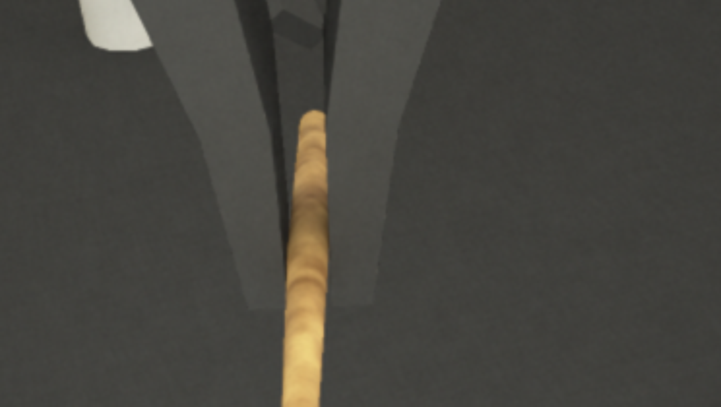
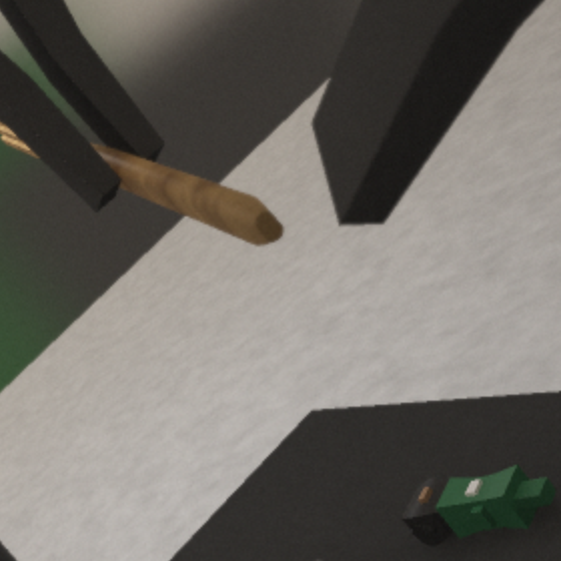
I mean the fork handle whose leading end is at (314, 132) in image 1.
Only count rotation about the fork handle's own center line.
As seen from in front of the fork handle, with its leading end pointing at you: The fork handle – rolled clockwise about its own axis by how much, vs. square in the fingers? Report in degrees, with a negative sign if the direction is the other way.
-7
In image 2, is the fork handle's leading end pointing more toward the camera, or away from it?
Toward
